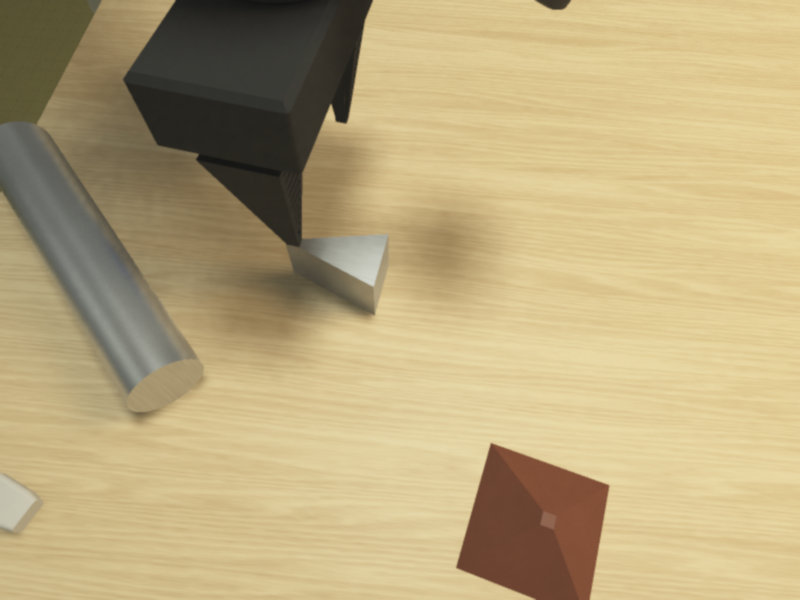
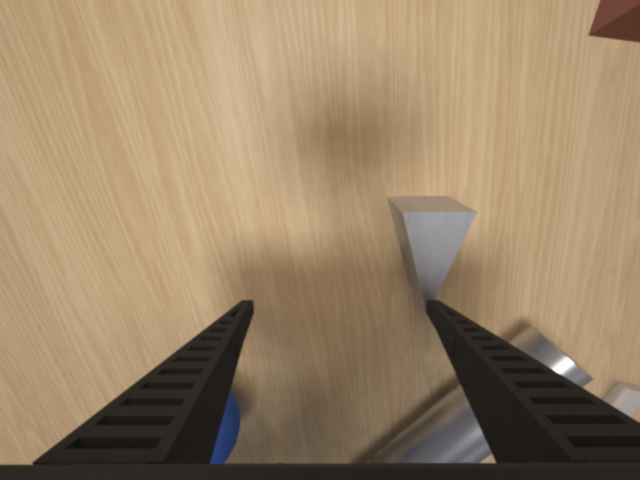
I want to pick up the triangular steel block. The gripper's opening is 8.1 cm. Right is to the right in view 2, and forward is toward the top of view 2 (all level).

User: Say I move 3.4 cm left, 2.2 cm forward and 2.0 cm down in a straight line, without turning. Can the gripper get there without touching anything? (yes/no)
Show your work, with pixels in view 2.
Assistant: Path of the gripper's tip: [340, 306] to [271, 247]
Height above the table: 3.5 cm to 1.4 cm
After 0.4 cm, a finger hits the triangular steel block at [422, 294].
Answer: no
